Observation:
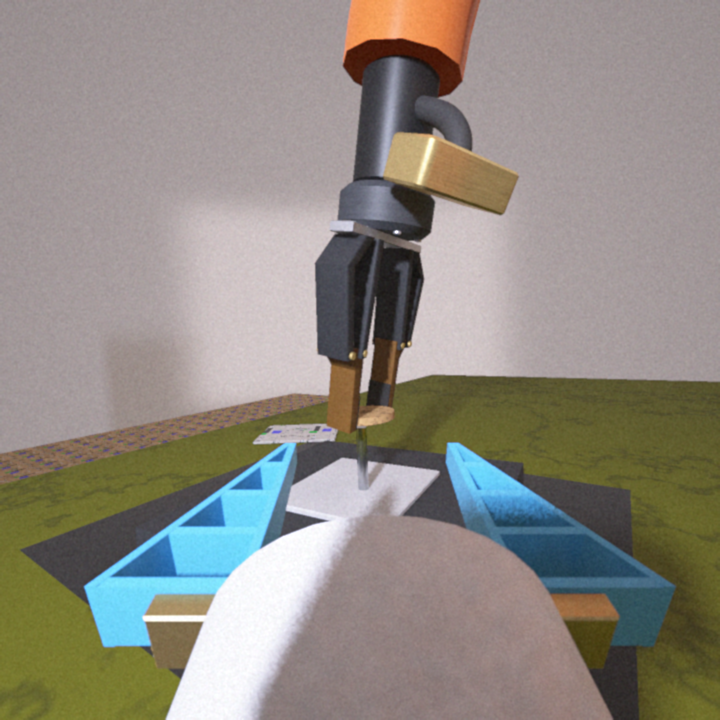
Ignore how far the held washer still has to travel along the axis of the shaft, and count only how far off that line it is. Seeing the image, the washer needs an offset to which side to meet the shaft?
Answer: The left

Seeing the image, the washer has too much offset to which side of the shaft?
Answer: The right
